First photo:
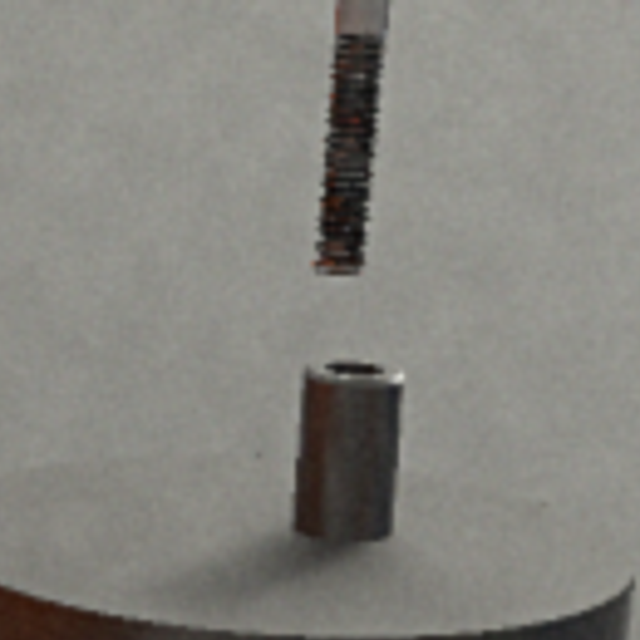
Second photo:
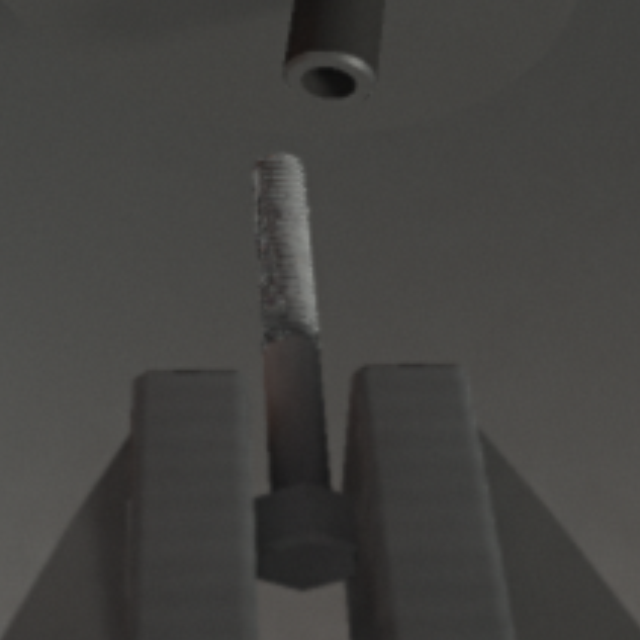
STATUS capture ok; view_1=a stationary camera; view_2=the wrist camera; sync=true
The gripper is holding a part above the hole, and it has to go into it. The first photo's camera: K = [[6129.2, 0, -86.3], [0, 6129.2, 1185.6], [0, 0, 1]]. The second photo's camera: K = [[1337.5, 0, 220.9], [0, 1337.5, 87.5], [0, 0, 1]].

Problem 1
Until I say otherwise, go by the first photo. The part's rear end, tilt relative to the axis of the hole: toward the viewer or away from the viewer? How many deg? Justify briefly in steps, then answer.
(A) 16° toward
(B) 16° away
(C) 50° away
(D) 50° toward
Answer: If it were straight, the part would be seen about 78° from end-on
It's seen about 94° from end-on
Its rear end leans 94 - 78 = 16° away from the viewer, so its tip points toward the viewer
Final answer: B

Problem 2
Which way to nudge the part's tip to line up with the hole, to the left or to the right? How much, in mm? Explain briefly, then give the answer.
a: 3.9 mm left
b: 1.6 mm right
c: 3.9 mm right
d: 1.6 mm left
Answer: Tip at (338, 273), hole at (354, 369)
Gap along the axis ≈ 7.6 mm
Pushed straight in, it lands at (331, 376)
Its miss has a component of 22.1 px to the left
Scale that way ≈ 13.67 px/mm
Offset = 22.1 / 13.67 = 1.6 mm
Final answer: b

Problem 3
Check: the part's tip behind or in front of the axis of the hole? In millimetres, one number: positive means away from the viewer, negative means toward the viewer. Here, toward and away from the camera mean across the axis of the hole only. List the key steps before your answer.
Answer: The first photo: tip at (338, 273), hole at (354, 369)
The second photo: tip at (278, 169), hole at (328, 83)
Let g be the gap along the axis, d the offset away from the first photo's camera, and s the offset to the right in the first photo
s ≈ -1.6 mm
In the first photo it looks 6.8 mm out along the axis: 0.98 g + 0.22 d = 6.8
In the second photo it looks 7.1 mm out along the axis: 0.82 g - 0.47 d + 0.32 s = 7.1
Solving: g = 7.6 mm, d = -2.9 mm
Final answer: -2.9
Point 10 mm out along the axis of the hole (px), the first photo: (363, 234)
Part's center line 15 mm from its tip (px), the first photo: (357, 65)
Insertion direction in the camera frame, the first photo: [-0.05, 0.94, 0.35]
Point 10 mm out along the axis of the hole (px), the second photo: (314, 191)
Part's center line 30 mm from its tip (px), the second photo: (303, 530)
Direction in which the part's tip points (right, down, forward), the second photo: [-0.02, -0.69, 0.72]
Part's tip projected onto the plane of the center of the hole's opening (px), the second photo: (290, 89)

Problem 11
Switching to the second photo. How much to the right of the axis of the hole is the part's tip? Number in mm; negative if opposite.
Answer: -3.0

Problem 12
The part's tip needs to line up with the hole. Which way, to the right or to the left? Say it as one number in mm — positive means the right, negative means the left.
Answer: 3.0
